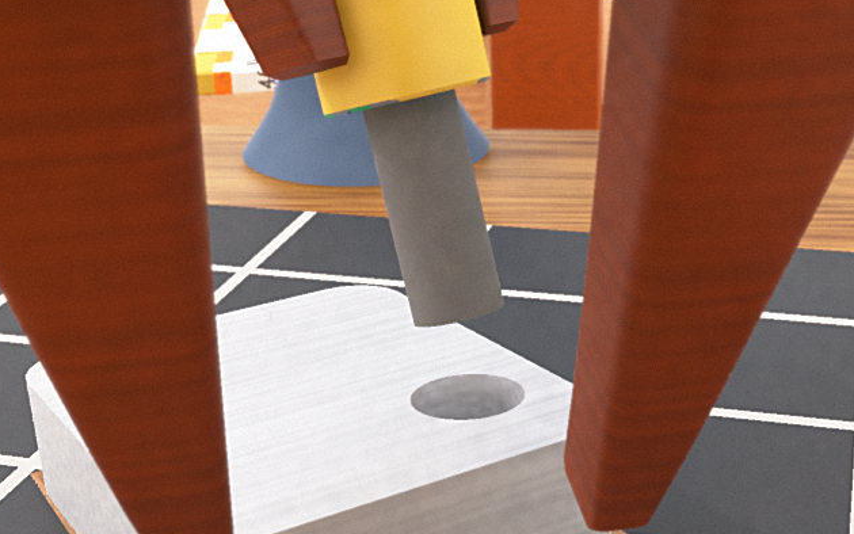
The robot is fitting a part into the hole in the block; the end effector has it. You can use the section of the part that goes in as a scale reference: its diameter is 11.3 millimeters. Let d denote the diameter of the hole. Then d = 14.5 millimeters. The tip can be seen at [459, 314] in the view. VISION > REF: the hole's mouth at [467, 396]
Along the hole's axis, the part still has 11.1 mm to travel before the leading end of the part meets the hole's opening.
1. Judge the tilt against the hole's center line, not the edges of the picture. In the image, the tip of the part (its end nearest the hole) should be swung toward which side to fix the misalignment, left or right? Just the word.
left
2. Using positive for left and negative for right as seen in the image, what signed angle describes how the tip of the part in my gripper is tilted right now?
-9.5°
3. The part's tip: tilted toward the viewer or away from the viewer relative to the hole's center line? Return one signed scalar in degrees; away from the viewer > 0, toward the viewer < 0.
-10.9
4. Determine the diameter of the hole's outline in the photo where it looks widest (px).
115 px
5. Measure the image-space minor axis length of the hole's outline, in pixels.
45 px
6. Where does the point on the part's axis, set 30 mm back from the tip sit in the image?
[401, 70]
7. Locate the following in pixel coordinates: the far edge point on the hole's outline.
[466, 374]
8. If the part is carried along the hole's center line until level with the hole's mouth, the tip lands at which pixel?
[464, 398]
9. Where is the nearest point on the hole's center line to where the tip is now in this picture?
[462, 312]
